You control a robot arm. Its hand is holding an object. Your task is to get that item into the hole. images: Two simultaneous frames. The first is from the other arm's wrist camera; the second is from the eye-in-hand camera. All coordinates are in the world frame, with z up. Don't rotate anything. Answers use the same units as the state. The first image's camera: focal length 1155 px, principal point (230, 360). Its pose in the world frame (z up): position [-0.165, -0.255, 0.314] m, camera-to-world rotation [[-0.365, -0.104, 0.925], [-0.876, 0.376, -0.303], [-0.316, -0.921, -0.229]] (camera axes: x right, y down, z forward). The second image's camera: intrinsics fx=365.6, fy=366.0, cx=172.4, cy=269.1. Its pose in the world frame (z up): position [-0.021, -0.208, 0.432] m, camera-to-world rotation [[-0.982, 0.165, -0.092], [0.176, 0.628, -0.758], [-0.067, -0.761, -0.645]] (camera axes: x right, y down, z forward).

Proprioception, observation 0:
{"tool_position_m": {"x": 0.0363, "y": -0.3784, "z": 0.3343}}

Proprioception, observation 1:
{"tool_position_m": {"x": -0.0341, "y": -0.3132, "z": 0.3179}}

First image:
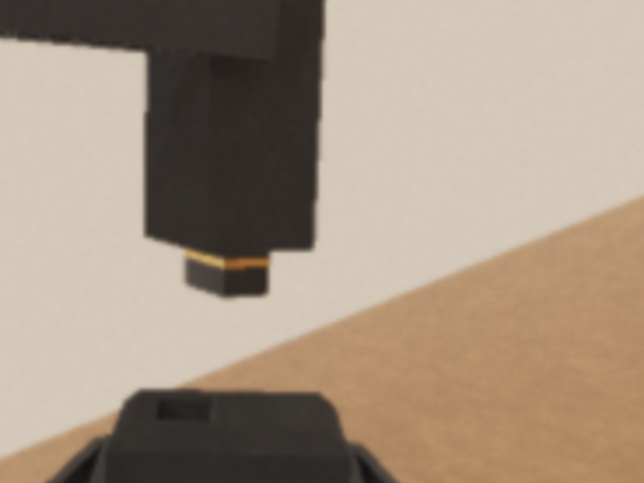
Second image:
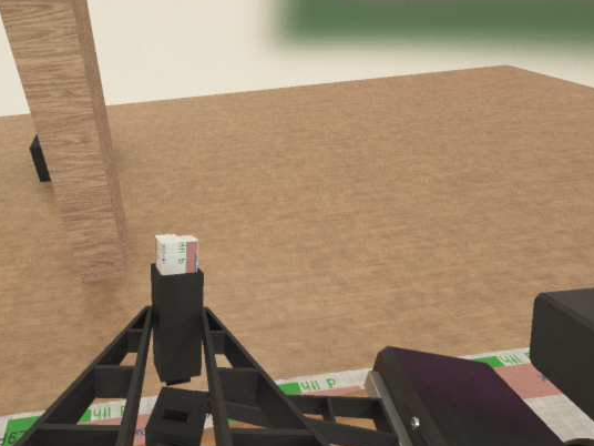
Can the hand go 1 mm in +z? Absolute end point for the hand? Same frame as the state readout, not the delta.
{"x": -0.0341, "y": -0.3132, "z": 0.3189}

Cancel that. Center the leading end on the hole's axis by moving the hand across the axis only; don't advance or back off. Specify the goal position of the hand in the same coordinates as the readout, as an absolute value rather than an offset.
{"x": -0.0327, "y": -0.3088, "z": 0.3196}
